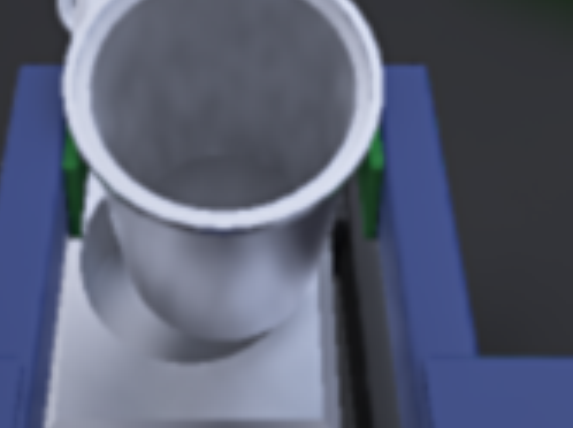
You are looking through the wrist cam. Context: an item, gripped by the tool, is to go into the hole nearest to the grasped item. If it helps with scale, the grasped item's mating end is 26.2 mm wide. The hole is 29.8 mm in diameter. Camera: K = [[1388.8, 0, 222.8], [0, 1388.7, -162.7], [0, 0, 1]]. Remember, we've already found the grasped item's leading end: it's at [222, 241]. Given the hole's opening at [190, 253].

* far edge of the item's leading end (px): [220, 151]
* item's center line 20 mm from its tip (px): [223, 174]
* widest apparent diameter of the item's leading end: 197 px
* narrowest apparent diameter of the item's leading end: 188 px
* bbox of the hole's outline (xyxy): [79, 155, 300, 362]
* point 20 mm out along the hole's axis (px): [187, 181]
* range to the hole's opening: 19.5 cm
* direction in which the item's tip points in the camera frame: [0.00, 0.64, 0.77]
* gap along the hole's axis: 0.003 m
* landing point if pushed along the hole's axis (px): [222, 252]
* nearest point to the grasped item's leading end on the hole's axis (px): [190, 242]
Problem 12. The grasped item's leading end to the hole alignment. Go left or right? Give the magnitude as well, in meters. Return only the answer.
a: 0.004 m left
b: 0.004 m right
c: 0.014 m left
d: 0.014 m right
a
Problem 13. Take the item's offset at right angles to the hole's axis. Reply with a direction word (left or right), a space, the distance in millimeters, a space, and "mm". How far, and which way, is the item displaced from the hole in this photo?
right 4 mm
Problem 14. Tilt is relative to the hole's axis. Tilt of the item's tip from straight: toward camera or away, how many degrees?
Away, 2.6°
